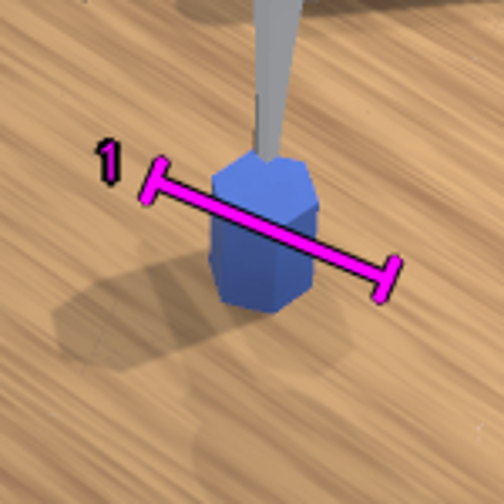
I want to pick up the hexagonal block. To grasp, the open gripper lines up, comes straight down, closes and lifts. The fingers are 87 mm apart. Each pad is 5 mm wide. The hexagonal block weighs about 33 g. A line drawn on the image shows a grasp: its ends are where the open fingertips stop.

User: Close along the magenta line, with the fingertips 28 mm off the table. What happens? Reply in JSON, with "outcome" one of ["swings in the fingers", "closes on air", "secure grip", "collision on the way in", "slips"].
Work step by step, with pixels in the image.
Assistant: Open fingertips: [154, 180] and [387, 279]
Way in: clear.
The fingers overlap it by 14 mm from their tips.
Width at the pads: 33 mm
Once gripped, the pads press on it about 10° from head-on.
Weight: about 33 g
Center of mass: [262, 232], 4 mm horizontally from the middle of where it's gripped
The pads can hold that.
Answer: {"outcome": "secure grip"}
